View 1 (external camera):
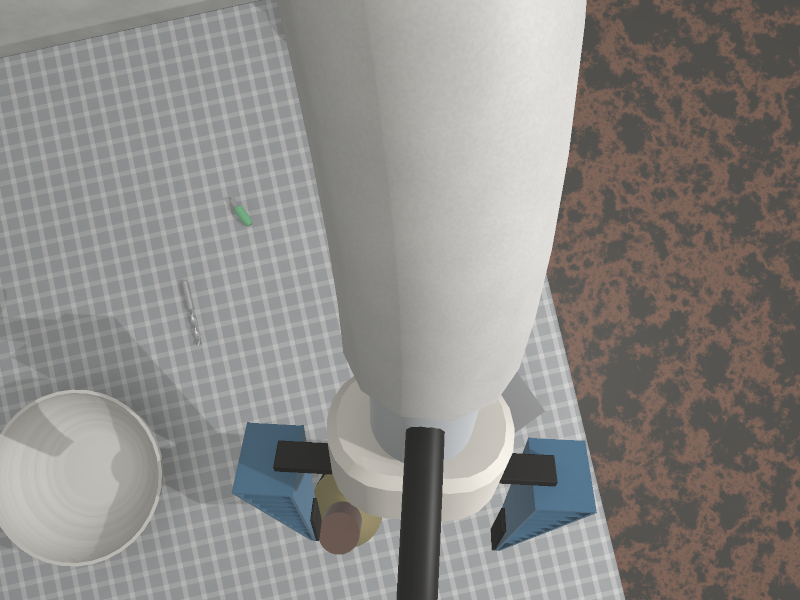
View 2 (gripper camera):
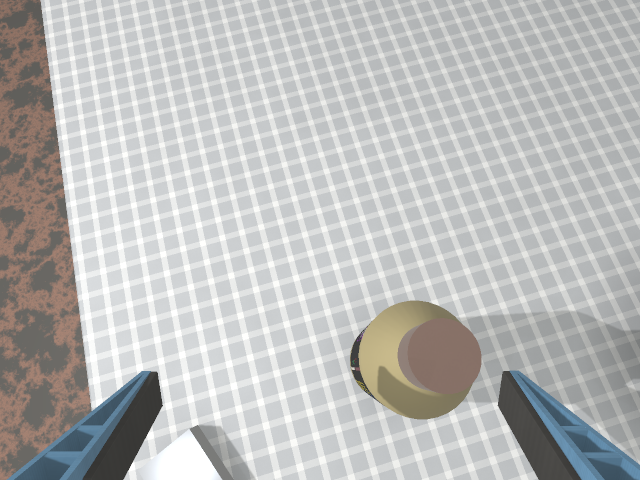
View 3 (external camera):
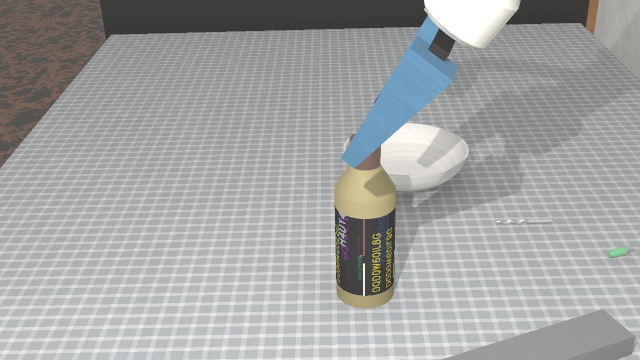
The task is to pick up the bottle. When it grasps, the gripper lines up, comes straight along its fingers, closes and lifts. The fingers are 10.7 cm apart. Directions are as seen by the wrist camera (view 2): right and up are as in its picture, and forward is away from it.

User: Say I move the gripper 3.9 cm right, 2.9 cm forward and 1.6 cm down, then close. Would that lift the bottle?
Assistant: No.

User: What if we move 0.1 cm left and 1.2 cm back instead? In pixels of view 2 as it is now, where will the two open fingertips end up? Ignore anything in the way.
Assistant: [142, 402] and [514, 402]
